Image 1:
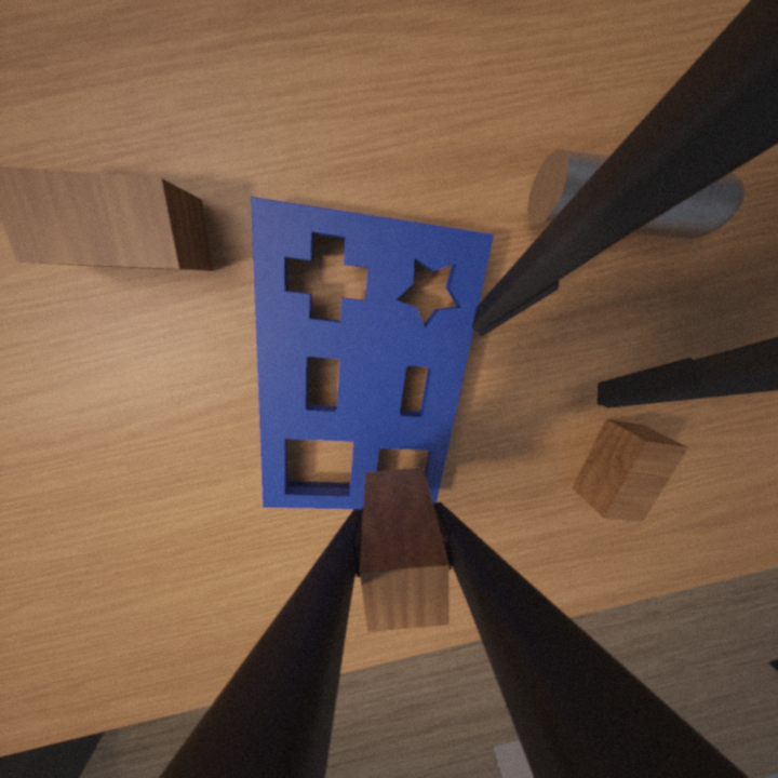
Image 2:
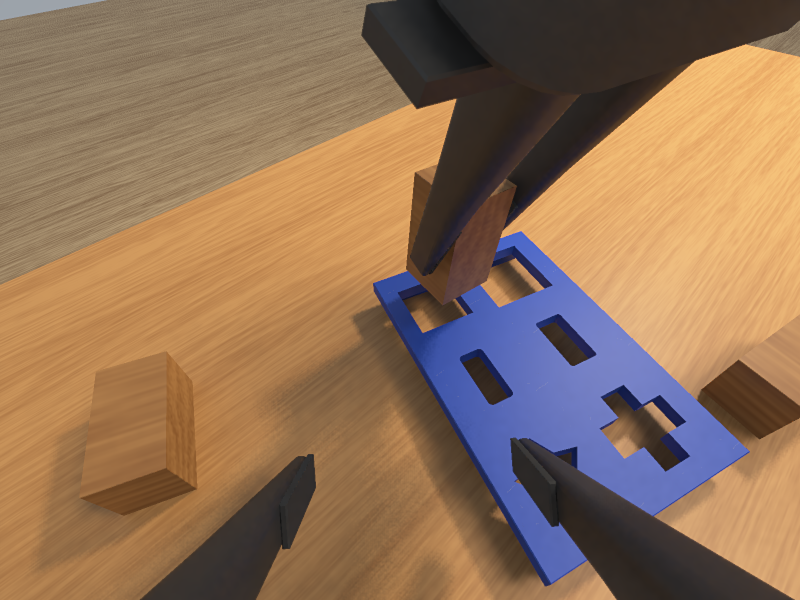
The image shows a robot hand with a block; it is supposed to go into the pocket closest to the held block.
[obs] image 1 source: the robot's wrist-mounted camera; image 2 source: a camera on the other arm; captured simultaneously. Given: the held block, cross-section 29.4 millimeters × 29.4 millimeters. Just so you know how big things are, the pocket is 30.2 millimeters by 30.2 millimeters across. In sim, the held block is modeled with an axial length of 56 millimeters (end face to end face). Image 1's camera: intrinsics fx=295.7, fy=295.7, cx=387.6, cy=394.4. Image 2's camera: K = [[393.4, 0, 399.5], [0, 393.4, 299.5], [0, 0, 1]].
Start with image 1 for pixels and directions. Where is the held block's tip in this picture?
(396, 493)

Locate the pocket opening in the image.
(402, 472)

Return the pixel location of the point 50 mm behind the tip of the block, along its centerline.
(404, 584)

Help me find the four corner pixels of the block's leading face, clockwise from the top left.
(365, 471), (423, 467), (424, 513), (370, 518)

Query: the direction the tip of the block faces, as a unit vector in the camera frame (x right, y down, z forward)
[-0.04, -0.34, 0.94]

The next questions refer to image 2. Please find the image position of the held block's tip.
(446, 275)

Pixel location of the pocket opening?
(434, 302)

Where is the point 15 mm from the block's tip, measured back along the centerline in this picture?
(450, 253)

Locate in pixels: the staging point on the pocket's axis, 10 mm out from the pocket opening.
(435, 290)

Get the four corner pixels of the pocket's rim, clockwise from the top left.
(397, 292), (445, 275), (473, 312), (422, 333)

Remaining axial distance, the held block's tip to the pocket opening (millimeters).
17.6 mm

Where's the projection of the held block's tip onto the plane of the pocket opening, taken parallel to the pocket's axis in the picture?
(443, 297)

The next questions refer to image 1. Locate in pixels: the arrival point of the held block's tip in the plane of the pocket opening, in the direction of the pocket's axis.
(392, 473)

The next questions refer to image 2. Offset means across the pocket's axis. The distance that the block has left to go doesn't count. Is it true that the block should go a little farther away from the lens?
No

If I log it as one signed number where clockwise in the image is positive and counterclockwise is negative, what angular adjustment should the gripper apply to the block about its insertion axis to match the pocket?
10°

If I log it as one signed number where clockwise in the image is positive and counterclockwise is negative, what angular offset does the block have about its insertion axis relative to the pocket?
-10°
